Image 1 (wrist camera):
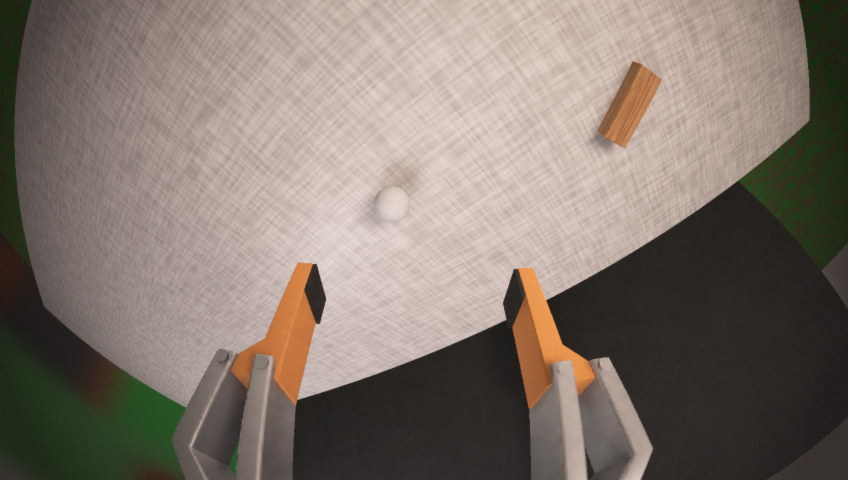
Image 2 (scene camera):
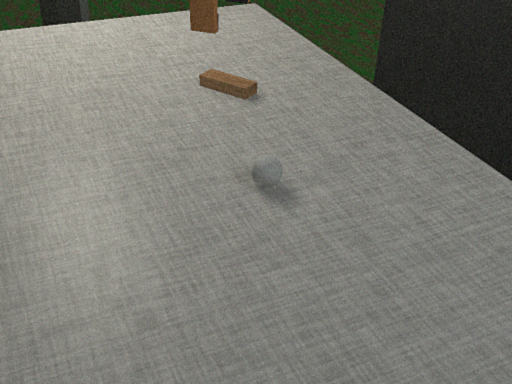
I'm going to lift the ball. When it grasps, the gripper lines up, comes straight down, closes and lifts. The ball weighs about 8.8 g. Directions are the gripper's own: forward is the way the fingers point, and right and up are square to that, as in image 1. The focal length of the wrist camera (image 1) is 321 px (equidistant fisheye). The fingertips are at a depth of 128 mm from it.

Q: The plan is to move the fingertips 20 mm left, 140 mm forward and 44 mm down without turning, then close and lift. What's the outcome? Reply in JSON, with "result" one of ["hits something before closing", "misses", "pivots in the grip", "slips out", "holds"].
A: {"result": "holds"}

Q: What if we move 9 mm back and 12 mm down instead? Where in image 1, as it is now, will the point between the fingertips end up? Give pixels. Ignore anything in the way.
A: (414, 319)

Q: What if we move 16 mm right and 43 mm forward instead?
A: (447, 222)

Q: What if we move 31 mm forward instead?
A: (416, 236)

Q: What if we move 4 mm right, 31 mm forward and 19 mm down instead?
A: (422, 264)
